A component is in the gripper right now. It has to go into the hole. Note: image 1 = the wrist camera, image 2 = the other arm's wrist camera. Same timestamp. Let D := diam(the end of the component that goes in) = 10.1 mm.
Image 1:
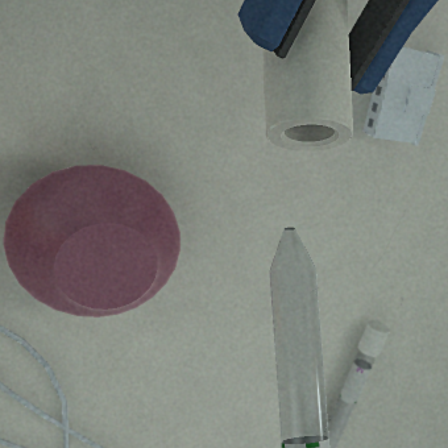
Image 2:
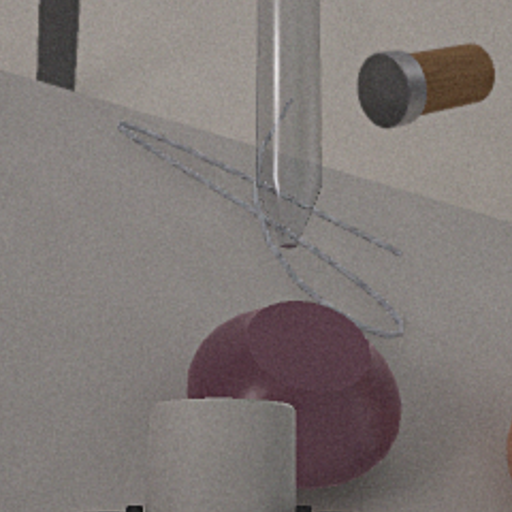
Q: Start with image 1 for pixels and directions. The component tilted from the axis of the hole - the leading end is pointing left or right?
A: left
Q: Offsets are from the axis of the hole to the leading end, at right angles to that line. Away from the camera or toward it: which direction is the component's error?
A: Toward the camera.
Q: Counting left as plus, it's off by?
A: 5 mm
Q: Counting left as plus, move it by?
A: -5 mm
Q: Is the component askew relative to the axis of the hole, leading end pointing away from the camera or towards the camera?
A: away
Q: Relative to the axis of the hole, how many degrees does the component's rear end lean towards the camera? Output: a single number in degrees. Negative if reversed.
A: 2
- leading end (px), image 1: (289, 228)
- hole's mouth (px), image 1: (309, 136)
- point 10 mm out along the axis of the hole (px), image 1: (311, 179)
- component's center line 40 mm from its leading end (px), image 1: (303, 414)
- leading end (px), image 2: (288, 246)
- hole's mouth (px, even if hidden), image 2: (223, 406)
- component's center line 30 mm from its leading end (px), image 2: (288, 61)
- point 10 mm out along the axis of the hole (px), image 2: (224, 336)
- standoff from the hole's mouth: 23 mm
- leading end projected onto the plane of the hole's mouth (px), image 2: (289, 405)
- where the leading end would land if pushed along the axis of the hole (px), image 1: (284, 123)
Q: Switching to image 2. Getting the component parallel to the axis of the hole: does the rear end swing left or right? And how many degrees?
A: 0 degrees
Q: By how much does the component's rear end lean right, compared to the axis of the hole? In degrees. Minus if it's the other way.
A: 0
